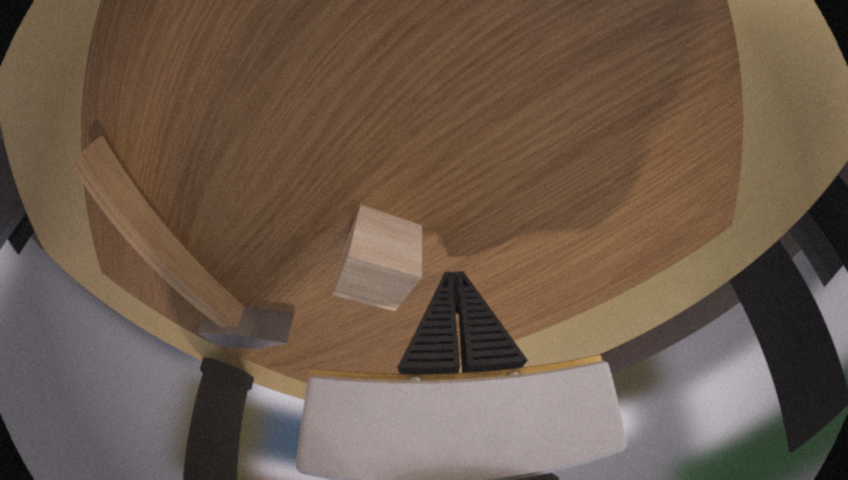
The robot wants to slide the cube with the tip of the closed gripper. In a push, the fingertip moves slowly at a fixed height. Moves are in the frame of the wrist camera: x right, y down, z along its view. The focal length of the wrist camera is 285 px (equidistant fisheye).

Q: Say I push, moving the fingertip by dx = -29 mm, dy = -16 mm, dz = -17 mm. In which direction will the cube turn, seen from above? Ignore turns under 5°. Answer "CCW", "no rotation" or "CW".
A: CCW

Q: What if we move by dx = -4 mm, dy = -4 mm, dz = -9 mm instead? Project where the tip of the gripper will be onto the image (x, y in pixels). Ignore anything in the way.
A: (446, 270)

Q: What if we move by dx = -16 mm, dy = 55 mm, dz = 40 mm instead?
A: (420, 350)
